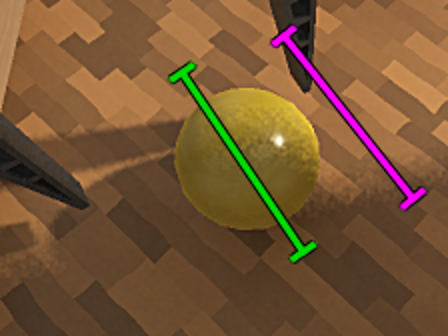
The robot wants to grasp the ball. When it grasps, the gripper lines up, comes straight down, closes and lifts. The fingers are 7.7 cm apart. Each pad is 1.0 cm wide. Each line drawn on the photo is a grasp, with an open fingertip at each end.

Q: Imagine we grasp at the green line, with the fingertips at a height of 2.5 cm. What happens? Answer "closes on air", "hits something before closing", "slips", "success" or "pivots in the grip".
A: success
